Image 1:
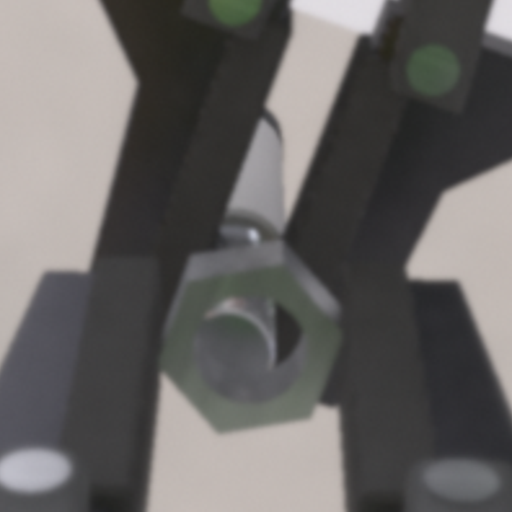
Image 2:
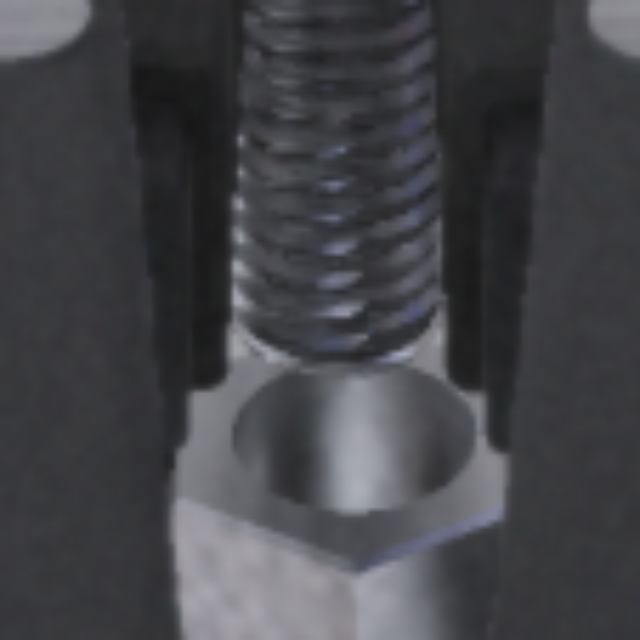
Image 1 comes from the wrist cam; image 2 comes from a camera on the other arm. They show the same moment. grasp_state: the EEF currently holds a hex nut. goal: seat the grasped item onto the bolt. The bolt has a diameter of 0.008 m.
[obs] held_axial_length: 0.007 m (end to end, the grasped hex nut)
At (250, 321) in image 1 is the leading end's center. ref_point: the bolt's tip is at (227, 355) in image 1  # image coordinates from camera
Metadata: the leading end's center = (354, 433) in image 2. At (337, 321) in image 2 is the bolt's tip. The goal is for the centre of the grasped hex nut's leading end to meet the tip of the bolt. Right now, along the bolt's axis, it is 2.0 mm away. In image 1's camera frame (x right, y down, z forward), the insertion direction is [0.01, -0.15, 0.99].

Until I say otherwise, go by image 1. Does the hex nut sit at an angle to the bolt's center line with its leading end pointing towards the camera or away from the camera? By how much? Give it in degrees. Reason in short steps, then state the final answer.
If it were straight, the hex nut would be seen about 16° from end-on
It's seen about 19° from end-on
Its tail end leans 19 - 16 = 3° away from the camera, so its leading end points towards the camera
Final answer: Towards, 3 deg
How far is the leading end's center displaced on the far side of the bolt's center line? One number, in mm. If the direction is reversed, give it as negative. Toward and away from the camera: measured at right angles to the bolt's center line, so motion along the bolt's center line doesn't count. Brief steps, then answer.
Image 1: leading end at (250, 321), bolt at (227, 355)
Image 2: leading end at (354, 433), bolt at (337, 321)
Let g be the gap along the axis, d the offset away from image 1's camera, and s the offset to the right in image 1
s ≈ 1.8 mm
In image 1 it looks -2.8 mm out along the axis: 0.3 g + 0.95 d - 0.02 s = -2.8
In image 2 it looks 3.8 mm out along the axis: 0.84 g - 0.51 d + 0.16 s = 3.8
Solving: g = 2.0 mm, d = -3.5 mm
Final answer: -3.5
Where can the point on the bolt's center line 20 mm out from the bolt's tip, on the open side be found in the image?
(222, 439)
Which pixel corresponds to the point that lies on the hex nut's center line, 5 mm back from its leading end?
(250, 342)
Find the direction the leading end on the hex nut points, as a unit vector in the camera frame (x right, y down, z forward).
[0.01, -0.19, 0.98]
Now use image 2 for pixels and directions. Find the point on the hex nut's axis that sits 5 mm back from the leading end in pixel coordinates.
(356, 549)
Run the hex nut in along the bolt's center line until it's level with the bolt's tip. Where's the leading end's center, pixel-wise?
(354, 383)
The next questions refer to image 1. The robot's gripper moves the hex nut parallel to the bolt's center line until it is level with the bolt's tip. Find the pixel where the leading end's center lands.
(250, 314)
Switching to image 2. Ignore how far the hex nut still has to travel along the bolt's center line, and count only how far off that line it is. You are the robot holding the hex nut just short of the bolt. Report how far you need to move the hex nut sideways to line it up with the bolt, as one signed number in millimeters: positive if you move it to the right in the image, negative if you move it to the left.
-0.6 mm
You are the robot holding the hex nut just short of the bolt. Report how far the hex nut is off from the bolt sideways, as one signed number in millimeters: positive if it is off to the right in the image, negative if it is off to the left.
+0.6 mm
